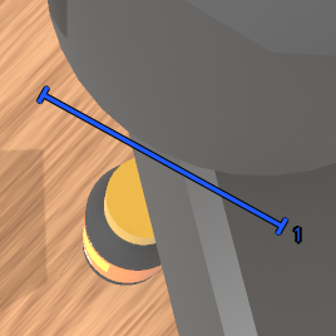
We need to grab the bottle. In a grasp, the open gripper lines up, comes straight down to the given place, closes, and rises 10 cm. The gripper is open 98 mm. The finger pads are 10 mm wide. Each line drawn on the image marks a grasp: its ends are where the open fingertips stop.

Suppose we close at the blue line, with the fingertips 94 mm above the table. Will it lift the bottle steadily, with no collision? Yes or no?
No
